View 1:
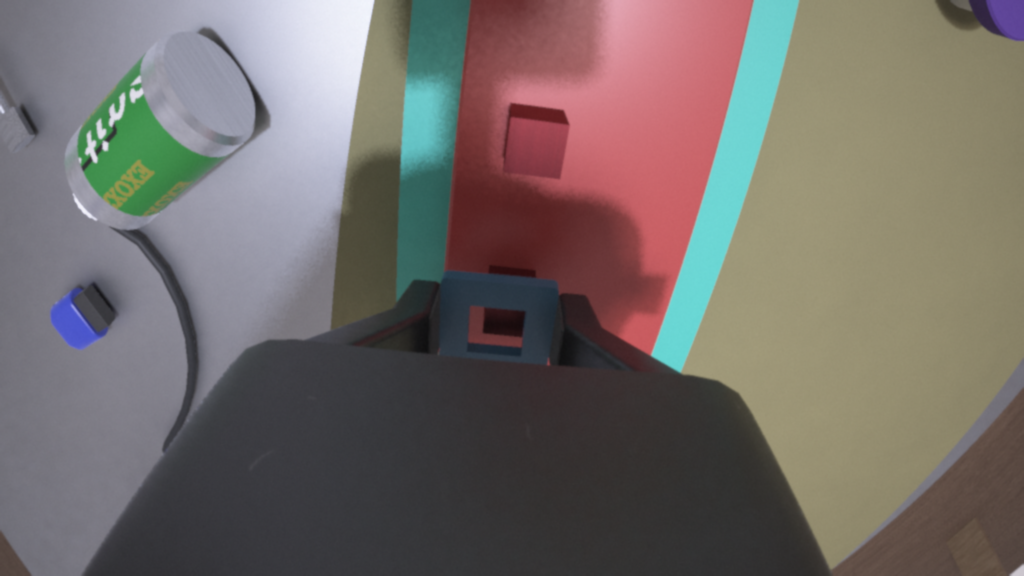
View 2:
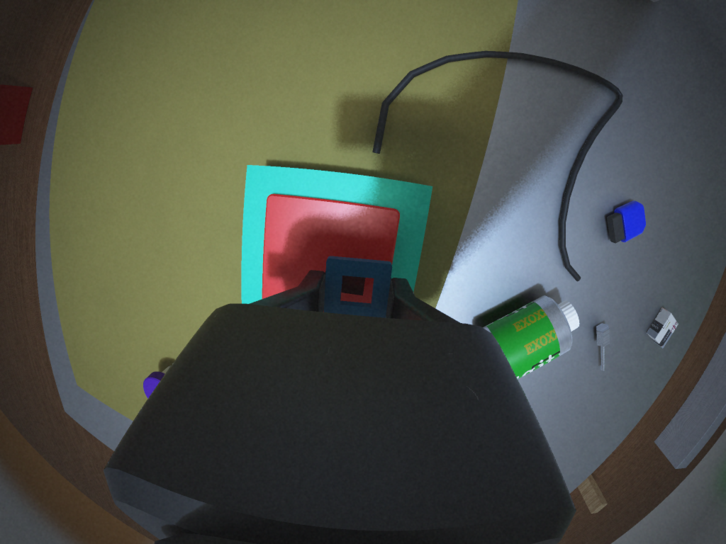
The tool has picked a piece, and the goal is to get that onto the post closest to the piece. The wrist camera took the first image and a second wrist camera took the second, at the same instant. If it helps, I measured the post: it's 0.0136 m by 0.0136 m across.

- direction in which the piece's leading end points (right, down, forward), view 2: [0.01, -0.34, 0.94]
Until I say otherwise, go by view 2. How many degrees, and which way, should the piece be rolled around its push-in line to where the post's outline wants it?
2° clockwise.
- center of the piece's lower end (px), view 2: (357, 288)
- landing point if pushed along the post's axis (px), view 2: (357, 284)
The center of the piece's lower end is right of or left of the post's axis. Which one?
right
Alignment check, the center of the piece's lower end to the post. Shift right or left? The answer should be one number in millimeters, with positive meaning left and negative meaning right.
3.7
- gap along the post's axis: 5.3 mm
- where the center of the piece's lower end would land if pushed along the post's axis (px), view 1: (497, 311)
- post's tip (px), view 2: (350, 280)
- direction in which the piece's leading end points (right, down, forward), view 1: [0.03, -0.50, 0.87]
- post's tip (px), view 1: (509, 316)
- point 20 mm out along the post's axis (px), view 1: (509, 364)
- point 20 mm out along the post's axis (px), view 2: (346, 295)
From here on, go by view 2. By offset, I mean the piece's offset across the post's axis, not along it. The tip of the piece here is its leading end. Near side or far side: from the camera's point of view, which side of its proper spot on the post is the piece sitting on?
Far side
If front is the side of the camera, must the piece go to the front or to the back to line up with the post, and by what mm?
To the front, 1.0 mm.
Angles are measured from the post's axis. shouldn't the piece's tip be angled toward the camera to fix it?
no
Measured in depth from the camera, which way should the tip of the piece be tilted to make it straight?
Away from the camera
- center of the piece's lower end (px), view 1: (496, 322)
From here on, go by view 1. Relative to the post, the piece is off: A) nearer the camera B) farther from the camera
A
